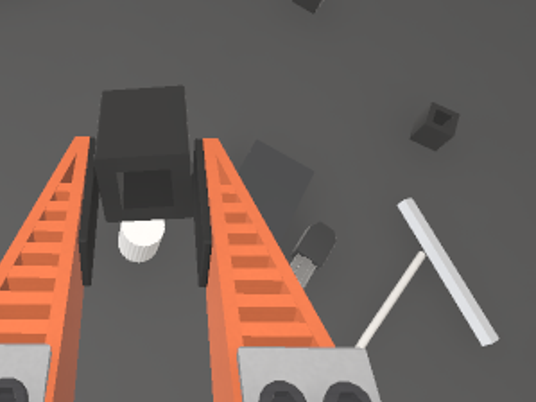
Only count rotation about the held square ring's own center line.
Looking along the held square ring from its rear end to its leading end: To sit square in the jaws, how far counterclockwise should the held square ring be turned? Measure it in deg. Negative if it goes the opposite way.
-6

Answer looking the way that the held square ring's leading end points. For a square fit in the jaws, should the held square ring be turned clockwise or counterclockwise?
clockwise

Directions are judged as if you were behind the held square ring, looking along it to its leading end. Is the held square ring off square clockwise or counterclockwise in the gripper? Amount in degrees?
counterclockwise, 6°

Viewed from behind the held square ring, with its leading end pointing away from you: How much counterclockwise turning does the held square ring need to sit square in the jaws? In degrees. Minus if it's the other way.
-6
